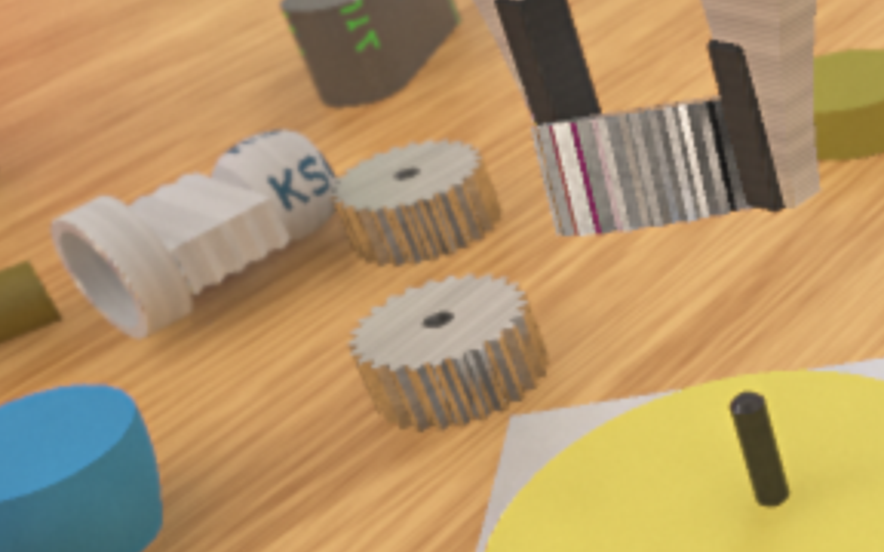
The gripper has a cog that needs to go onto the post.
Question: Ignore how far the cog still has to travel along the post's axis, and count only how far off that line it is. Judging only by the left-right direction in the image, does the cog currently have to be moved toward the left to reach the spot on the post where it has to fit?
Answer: No
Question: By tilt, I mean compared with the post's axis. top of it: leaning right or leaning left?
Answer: right
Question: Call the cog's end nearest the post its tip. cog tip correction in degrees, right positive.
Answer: 3
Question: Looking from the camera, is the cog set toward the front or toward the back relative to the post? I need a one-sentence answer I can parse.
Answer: It is set toward the front.
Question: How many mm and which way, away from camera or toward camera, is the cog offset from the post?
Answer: 4.7 mm toward the camera.
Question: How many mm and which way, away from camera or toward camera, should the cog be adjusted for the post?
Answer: 4.7 mm away from the camera.
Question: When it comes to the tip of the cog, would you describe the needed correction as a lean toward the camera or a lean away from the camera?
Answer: Away
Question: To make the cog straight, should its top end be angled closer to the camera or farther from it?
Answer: It should be angled closer to the camera.
